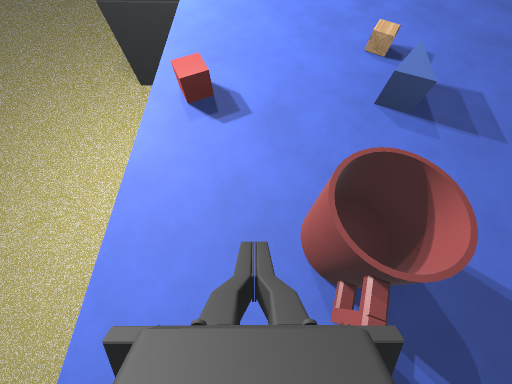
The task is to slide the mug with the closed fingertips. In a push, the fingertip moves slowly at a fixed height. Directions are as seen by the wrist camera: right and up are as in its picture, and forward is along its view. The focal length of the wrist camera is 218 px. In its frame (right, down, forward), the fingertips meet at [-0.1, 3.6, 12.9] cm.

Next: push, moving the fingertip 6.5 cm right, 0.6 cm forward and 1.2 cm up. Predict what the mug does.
It slides along with almost no turn.

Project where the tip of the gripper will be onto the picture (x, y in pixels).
[358, 230]

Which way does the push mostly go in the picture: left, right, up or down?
right

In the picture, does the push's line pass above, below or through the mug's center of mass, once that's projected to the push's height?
Through it
